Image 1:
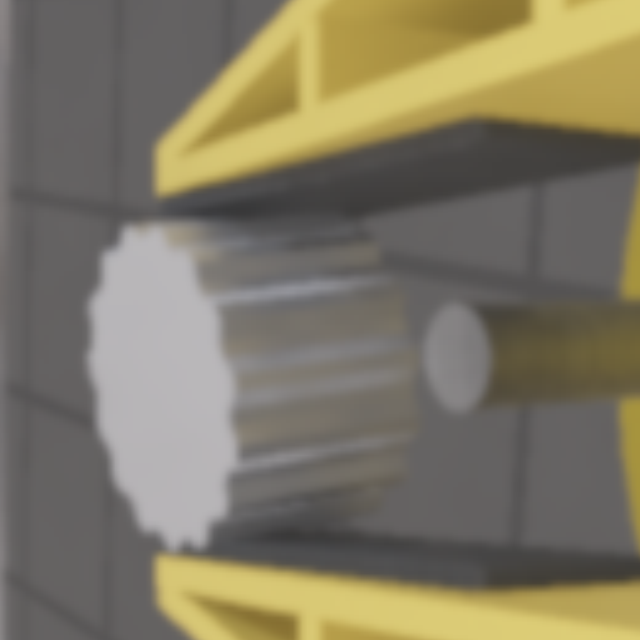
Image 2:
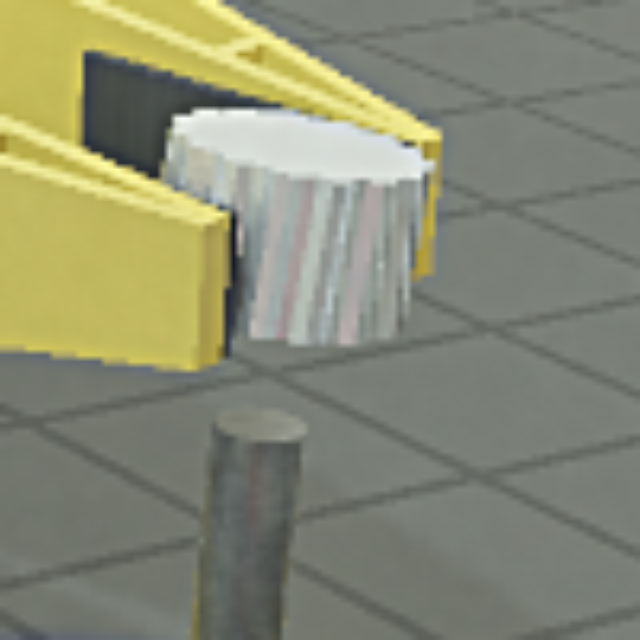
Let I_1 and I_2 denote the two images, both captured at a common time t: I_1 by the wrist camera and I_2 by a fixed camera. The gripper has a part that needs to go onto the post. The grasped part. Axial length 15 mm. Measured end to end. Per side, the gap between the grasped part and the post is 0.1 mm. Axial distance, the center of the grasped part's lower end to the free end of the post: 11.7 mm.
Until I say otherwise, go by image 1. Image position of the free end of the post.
(456, 357)

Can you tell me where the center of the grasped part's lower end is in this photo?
(333, 363)

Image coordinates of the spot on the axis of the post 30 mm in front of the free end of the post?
(116, 374)

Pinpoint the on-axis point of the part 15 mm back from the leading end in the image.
(157, 389)

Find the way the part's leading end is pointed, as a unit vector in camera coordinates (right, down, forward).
[0.85, -0.15, 0.50]

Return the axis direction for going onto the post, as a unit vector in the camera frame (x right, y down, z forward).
[0.85, -0.06, 0.52]

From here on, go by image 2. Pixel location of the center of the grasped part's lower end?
(272, 304)

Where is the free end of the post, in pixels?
(259, 424)

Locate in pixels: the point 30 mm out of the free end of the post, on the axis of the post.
(294, 109)

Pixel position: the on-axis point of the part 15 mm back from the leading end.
(301, 144)

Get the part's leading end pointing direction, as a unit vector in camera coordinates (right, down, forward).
[-0.14, 0.91, 0.40]

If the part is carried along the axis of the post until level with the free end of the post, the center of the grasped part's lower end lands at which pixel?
(259, 424)

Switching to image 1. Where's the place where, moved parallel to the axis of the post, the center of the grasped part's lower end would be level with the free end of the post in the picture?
(456, 357)

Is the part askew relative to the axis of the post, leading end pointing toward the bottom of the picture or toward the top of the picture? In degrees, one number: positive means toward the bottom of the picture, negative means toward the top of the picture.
-5

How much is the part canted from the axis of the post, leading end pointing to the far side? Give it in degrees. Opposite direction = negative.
-1

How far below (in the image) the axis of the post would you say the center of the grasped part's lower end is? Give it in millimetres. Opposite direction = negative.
0.0

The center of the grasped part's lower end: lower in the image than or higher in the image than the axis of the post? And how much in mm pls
0.0 mm

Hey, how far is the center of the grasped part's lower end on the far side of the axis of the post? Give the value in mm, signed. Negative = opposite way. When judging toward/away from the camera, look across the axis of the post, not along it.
0.0
